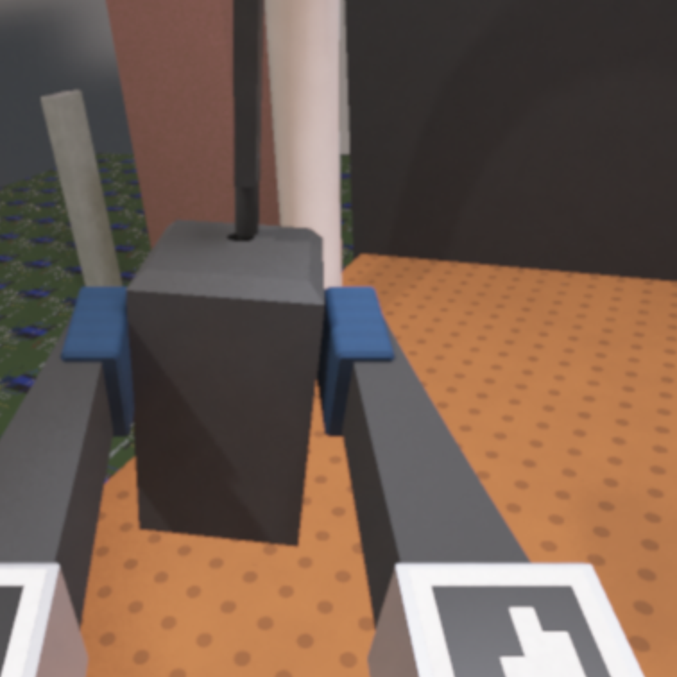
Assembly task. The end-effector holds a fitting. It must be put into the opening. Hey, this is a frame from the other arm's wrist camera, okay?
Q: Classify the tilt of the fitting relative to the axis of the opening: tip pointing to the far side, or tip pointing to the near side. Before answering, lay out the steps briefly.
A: If it were straight, the fitting would be seen about 71° from end-on
It's seen about 64° from end-on
Its rear end leans 71 - 64 = 7° to the near side, so its tip points to the far side
Answer: far side

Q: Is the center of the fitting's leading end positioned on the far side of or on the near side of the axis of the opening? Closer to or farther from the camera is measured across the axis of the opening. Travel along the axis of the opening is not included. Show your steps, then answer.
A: Tip at (247, 232), opening at (240, 237)
Gap along the axis ≈ 0.4 mm
Pushed straight in, it lands at (246, 234)
Its miss has a component of 3.2 px to the far side
Scale that way ≈ 2.19 px/mm
Offset = 3.2 / 2.19 = 1.5 mm
Answer: far side

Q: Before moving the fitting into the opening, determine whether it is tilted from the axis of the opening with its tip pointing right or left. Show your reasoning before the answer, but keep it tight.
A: Tip at (247, 232)
20 mm back along its center line: (248, 93)
If it were straight, that would be at (252, 90)
The difference has a component of 4.5 px left
At about 7.45 px/mm, that's 4.5 / 7.45 = 0.6 mm
Its rear end leans asin(0.6 / 20) = 2° that way, so its tip points right
Answer: right

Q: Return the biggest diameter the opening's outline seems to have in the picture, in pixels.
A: 28 px

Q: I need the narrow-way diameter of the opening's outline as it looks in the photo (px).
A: 9 px

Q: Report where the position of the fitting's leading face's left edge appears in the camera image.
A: (234, 232)

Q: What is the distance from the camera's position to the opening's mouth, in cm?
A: 9.8 cm

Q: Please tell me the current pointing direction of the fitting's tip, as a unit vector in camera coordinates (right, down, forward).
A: [0.01, 0.81, 0.59]

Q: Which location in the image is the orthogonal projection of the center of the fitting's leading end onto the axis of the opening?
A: (240, 235)

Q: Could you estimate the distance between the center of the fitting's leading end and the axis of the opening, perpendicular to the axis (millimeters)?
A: 1.8 mm

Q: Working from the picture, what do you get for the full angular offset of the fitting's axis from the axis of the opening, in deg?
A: 7°
